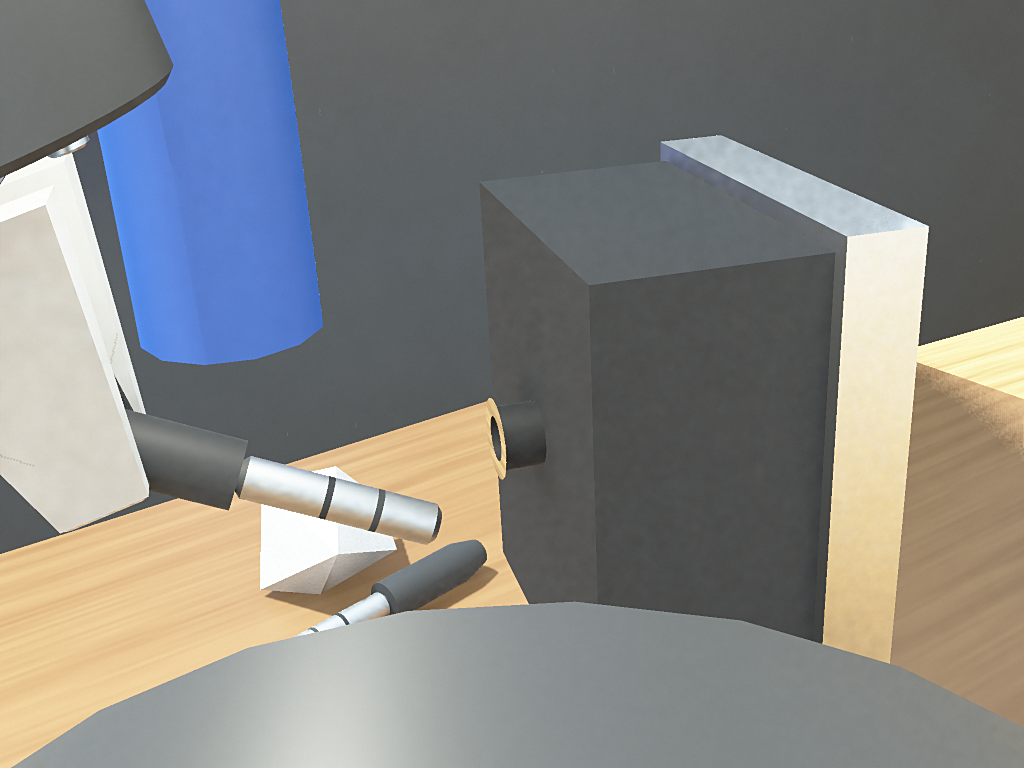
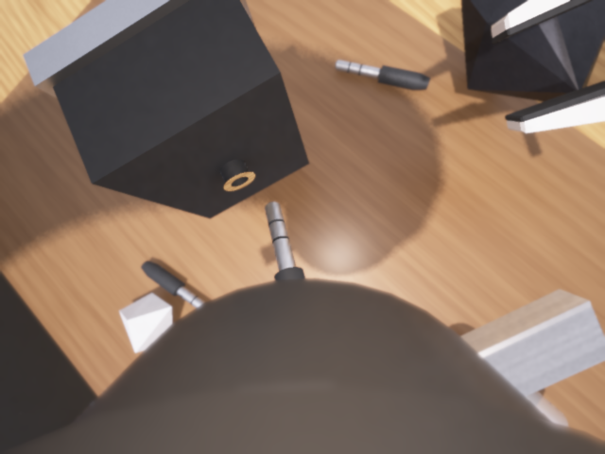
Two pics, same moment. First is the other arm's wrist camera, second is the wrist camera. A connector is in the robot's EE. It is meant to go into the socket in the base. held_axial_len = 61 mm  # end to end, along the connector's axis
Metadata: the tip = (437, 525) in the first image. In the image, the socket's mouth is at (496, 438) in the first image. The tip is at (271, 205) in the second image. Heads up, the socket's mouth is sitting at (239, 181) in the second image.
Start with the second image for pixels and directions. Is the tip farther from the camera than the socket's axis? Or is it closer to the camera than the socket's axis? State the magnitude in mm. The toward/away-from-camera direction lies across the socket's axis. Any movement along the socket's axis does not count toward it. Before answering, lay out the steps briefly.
The second image: tip at (271, 205), socket at (239, 181)
The first image: tip at (437, 525), socket at (496, 438)
Let g be the gap along the axis, d the offset away from the second image's camera, and s the offset to the right in the second image
s ≈ 6.9 mm
In the second image it looks 13.5 mm out along the axis: 0.92 g + 0.38 d - 0.01 s = 13.5
In the first image it looks 11.4 mm across the axis (down is positive): 0.82 d + 0.58 s = 11.4
Solving: g = 11.0 mm, d = 9.0 mm
Final answer: 9.0 mm farther
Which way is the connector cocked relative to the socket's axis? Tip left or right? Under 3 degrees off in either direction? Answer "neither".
right
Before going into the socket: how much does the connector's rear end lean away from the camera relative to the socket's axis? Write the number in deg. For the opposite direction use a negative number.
-21
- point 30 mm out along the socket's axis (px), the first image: (297, 470)
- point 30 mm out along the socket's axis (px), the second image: (275, 253)
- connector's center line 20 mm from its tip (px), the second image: (282, 248)
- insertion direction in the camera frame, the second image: [-0.46, -0.88, 0.15]
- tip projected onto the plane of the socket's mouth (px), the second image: (259, 181)
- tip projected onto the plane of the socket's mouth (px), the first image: (508, 513)
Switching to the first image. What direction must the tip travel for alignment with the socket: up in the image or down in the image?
up
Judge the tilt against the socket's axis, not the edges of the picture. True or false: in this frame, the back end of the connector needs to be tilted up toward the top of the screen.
False
